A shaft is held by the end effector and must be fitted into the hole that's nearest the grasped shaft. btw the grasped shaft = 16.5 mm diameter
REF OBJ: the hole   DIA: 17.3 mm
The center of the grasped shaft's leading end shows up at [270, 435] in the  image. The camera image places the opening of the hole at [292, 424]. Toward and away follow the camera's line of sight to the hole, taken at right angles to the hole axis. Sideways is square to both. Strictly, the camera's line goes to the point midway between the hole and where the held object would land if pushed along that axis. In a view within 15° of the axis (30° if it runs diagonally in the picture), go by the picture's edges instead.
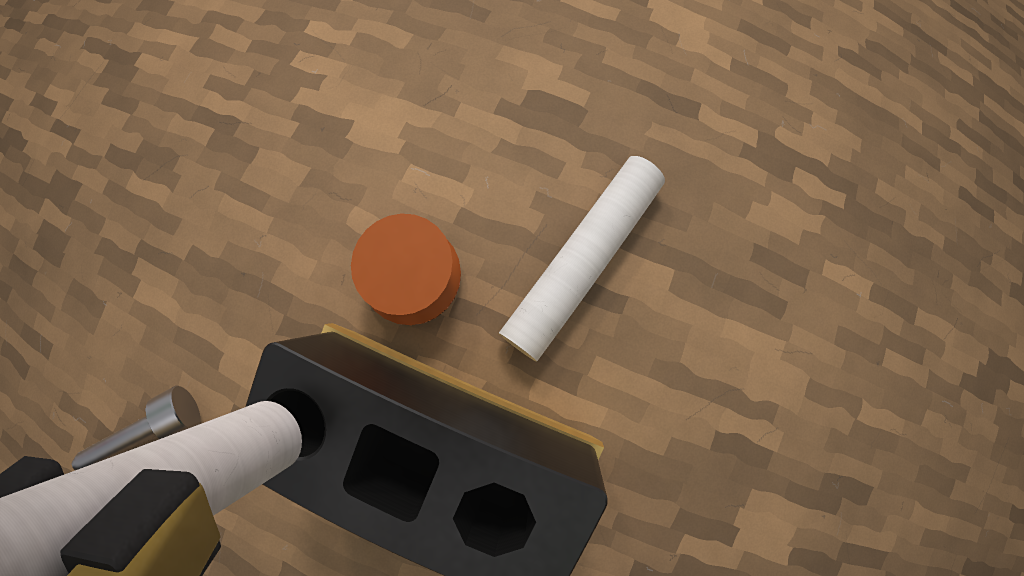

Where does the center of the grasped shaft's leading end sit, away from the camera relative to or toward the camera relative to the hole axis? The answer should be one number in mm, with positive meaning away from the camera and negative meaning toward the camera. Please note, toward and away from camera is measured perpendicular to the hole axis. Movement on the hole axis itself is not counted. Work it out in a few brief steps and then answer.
Tip at [270, 435], hole at [292, 424]
Gap along the axis ≈ 11.5 mm
Pushed straight in, it lands at [292, 424]
Its miss has a component of 0.4 px away from the camera
Scale that way ≈ 3.35 px/mm
Offset = 0.4 / 3.35 = 0.1 mm
Answer: 0.1
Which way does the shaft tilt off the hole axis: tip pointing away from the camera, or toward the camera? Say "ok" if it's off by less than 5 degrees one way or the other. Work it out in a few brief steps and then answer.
If it were straight, the shaft would be seen about 33° from end-on
It's seen about 33° from end-on
Its tail end leans 33 - 33 = 0°
Answer: ok
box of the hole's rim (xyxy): [263, 391, 323, 457]
